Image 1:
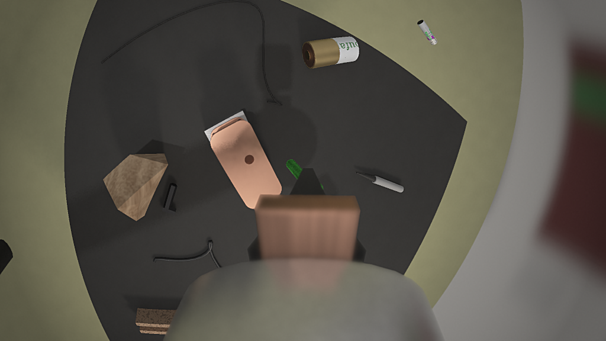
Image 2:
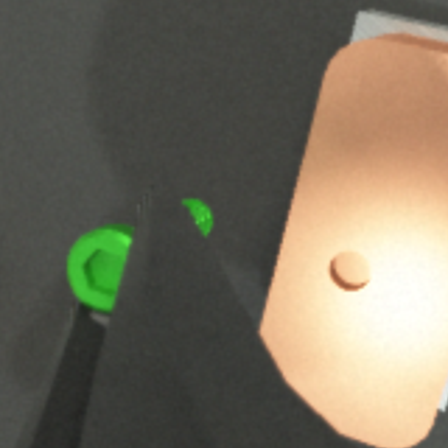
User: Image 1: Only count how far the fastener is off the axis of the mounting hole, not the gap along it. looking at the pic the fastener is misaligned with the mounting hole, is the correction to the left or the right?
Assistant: to the left
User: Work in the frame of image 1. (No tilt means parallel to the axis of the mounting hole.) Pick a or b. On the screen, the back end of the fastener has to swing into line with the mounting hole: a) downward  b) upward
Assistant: b
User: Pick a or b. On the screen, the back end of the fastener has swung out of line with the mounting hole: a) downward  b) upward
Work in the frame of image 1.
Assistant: a
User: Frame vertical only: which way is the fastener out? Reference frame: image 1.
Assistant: Toward the top
